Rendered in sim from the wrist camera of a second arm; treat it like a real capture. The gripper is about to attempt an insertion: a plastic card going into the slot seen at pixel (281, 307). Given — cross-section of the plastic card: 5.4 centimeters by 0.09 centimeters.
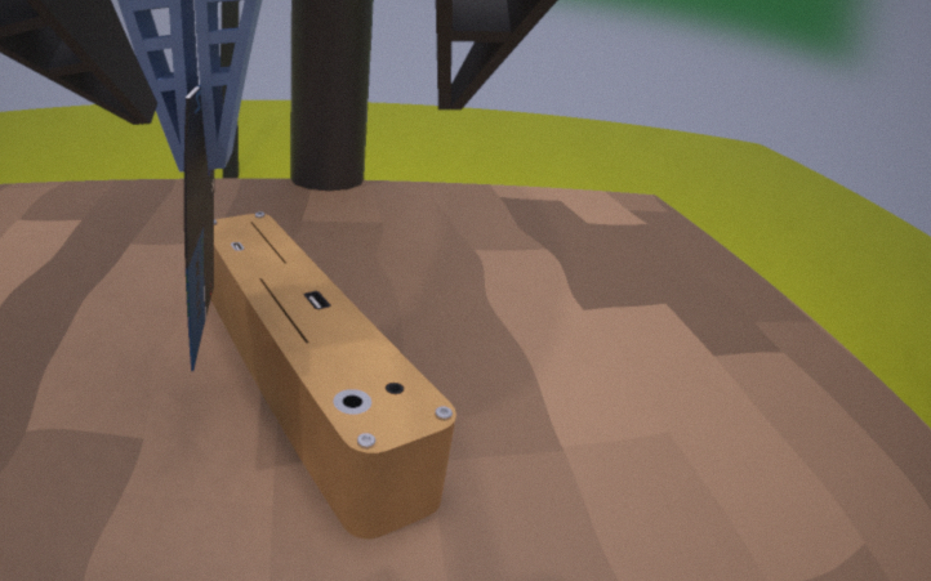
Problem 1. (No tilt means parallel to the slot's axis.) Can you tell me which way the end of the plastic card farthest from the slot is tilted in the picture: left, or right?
Right

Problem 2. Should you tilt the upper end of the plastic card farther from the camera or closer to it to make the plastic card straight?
farther

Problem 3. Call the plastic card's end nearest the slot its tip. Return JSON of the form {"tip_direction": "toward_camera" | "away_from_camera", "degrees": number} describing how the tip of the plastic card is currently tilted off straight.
{"tip_direction": "away_from_camera", "degrees": 2}

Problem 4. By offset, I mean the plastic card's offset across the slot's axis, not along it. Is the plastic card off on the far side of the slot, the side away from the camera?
No

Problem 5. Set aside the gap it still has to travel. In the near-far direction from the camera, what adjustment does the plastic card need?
Move it farther from the camera.

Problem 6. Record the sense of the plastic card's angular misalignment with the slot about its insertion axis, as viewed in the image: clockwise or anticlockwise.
clockwise

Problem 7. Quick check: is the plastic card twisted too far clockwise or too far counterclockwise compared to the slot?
clockwise

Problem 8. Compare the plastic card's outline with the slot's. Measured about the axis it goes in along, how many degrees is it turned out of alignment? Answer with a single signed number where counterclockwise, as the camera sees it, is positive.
-22 degrees

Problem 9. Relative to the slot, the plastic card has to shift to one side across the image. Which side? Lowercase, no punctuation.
right

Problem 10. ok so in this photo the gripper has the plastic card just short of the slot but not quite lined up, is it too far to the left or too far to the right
too far to the left
